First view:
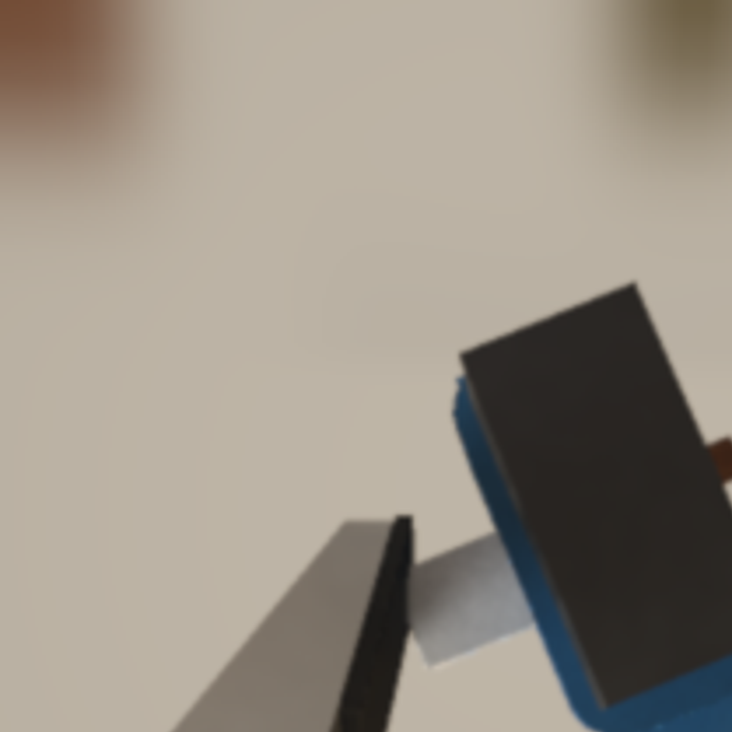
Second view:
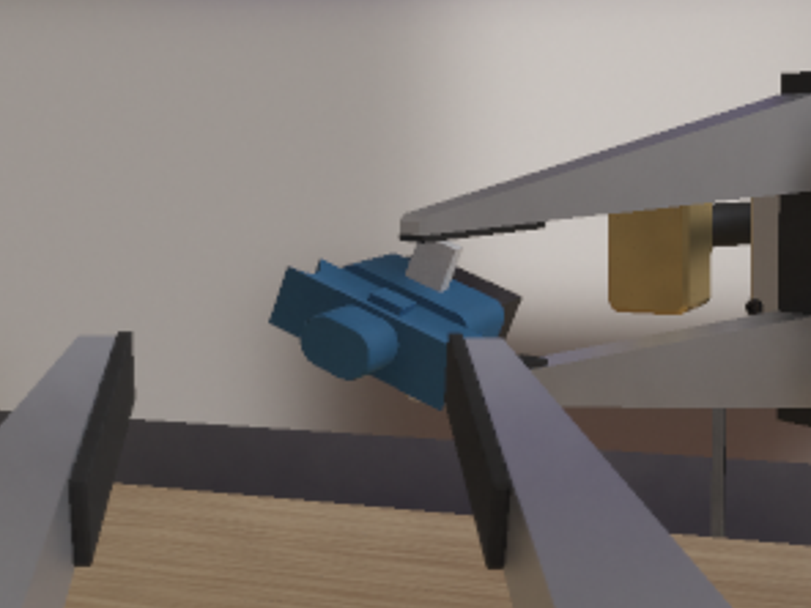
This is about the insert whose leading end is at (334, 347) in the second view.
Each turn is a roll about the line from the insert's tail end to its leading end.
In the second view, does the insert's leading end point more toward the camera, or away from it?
Toward
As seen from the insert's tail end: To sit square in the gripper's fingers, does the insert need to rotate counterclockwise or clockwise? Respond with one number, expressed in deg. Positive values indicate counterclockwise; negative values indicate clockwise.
-23.2
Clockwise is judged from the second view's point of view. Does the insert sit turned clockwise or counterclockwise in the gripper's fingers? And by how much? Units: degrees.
Clockwise, 23.2 degrees
